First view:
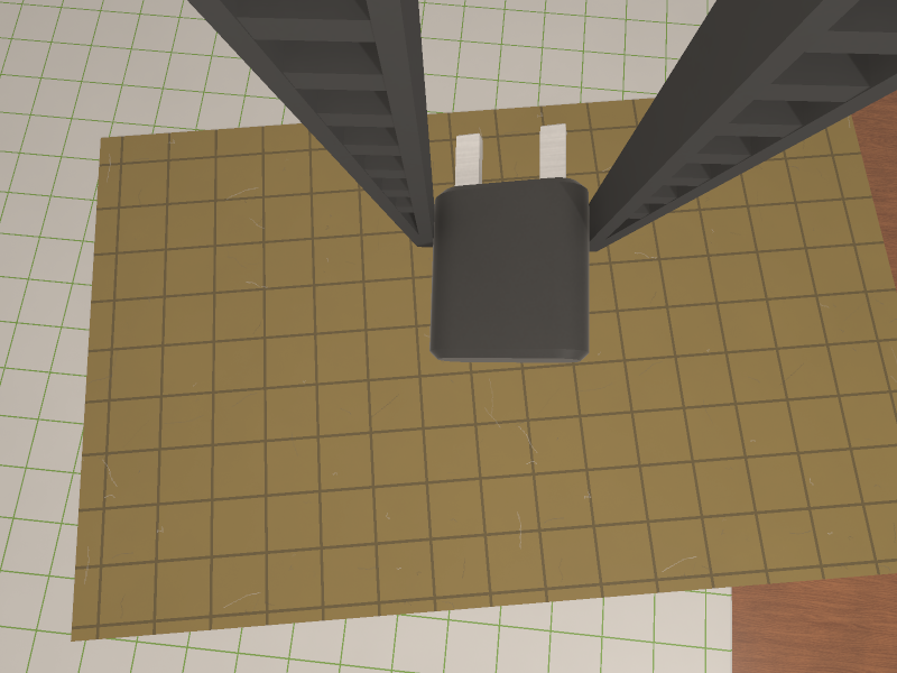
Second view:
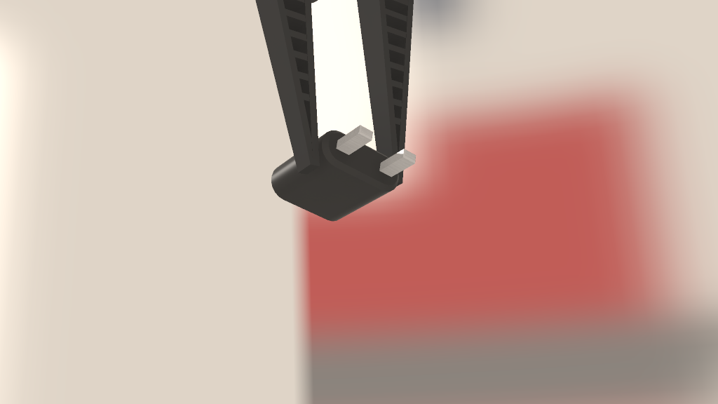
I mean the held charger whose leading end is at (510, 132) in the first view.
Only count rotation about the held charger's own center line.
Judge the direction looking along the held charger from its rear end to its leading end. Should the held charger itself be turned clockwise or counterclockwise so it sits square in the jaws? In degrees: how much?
Clockwise, 15.4 degrees

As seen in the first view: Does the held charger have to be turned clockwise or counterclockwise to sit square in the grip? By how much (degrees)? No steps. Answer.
Clockwise, 15.4 degrees
